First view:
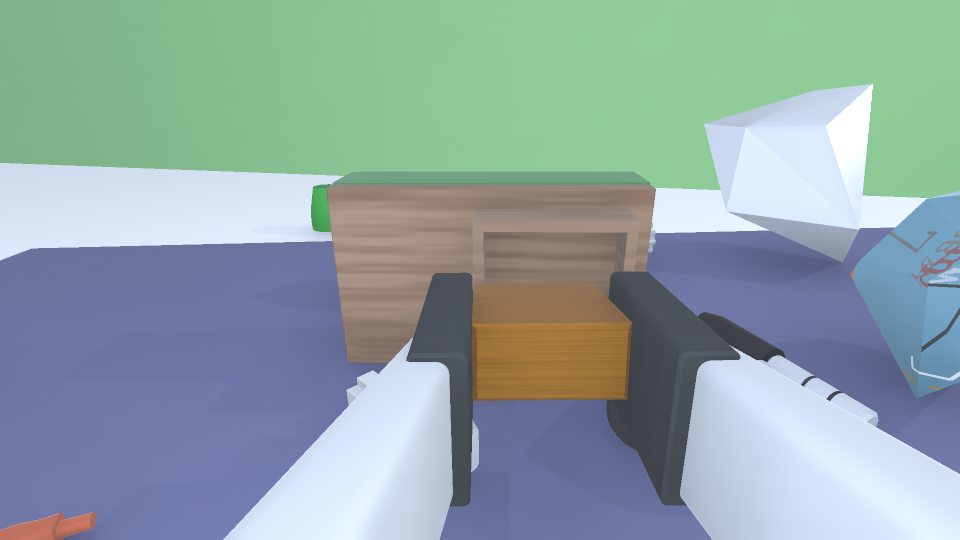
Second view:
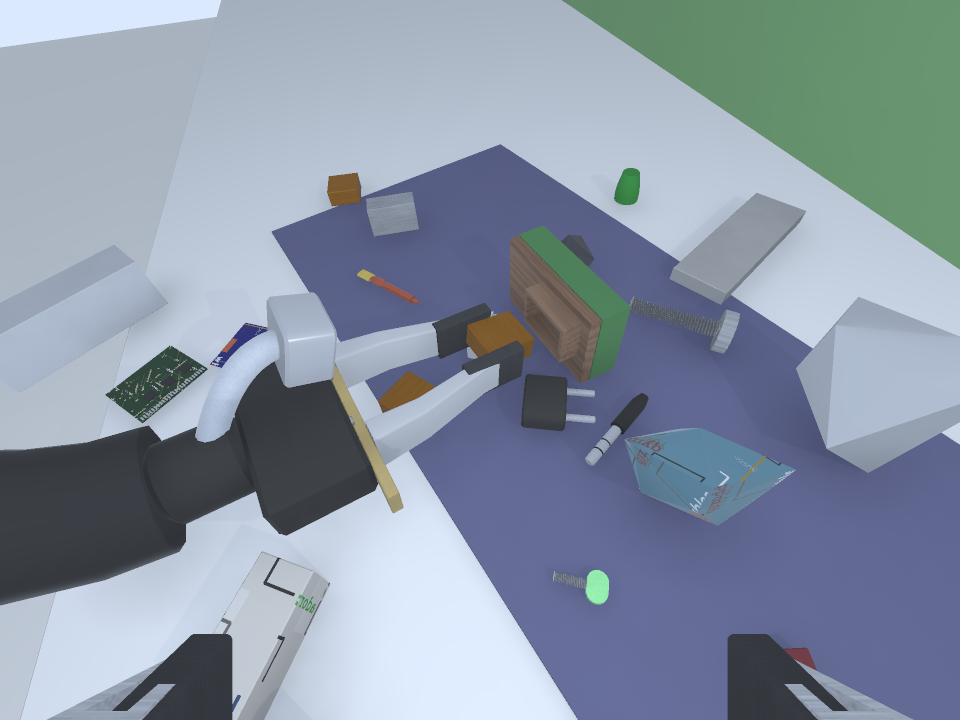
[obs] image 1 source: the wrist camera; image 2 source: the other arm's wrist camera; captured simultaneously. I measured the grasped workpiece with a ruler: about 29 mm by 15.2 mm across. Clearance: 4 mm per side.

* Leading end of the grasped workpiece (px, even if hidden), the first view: (532, 312)
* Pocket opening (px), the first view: (552, 273)
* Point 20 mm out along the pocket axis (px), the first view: (561, 305)
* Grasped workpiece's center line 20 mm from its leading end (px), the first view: (542, 340)
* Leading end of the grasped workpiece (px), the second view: (520, 332)
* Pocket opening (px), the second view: (541, 325)
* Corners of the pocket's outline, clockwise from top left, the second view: (527, 294), (560, 332), (556, 356), (526, 320)
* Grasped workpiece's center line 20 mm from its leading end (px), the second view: (494, 342)
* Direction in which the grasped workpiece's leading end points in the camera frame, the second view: [0.85, -0.33, 0.40]
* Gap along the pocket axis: 11.9 mm
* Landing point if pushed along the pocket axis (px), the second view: (536, 325)
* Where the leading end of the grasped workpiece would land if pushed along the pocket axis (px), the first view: (529, 293)
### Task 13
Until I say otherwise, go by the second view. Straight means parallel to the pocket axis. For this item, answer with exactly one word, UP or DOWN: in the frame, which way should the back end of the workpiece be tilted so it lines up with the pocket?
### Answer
DOWN
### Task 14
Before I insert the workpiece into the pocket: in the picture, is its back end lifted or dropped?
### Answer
Lifted
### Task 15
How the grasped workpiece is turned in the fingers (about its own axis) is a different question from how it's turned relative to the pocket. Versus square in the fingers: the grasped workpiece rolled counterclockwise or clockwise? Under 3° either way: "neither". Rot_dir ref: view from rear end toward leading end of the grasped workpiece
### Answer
neither
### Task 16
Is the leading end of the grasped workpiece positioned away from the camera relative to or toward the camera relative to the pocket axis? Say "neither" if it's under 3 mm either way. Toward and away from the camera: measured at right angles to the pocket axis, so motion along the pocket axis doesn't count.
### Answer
Away
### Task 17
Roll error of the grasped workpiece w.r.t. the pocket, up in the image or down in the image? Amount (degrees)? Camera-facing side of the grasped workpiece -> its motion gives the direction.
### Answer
0°
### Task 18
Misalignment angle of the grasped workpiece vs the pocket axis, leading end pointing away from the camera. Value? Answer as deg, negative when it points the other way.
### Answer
+9
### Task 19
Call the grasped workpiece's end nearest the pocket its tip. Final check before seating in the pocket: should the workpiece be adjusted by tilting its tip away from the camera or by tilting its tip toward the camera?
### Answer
It should be adjusted by tilting its tip 9° toward the camera.
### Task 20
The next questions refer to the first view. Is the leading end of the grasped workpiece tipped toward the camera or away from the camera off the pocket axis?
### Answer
Away
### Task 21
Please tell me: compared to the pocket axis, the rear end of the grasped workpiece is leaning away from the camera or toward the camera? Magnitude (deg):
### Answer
8° toward
